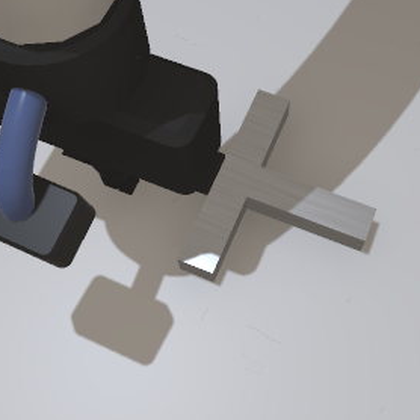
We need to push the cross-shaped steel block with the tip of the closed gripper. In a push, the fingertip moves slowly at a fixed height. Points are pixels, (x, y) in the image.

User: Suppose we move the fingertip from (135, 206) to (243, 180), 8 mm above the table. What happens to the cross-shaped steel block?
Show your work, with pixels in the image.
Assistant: In the image, it goes mostly right.
The center of mass is at (237, 181).
The push's line passes through the center of mass.
Pushing right, through the center of mass, slides it with almost no turn.
Answer: It slides along with almost no turn.
